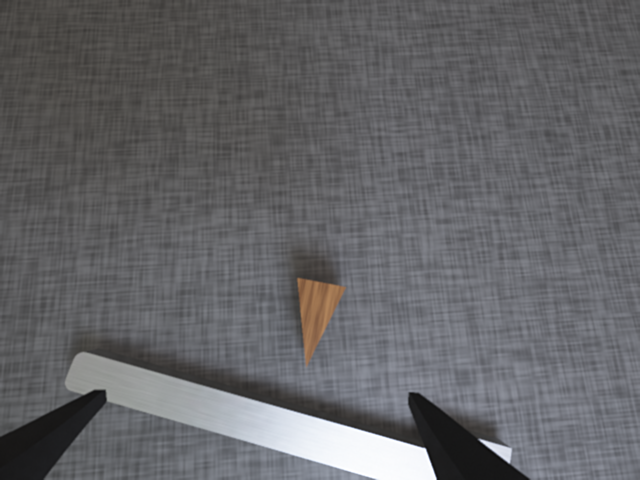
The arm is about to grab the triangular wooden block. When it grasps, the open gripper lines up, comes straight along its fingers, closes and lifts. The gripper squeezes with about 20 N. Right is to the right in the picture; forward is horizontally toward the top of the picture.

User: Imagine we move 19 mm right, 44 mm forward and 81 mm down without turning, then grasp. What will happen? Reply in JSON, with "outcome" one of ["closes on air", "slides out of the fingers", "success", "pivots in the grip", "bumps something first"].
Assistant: {"outcome": "success"}

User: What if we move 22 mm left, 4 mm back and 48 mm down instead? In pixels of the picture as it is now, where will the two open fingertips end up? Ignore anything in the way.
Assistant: (123, 374) and (336, 376)

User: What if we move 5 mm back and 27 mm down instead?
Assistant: (145, 388) and (389, 390)

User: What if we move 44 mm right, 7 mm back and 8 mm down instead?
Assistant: (238, 407) and (515, 409)
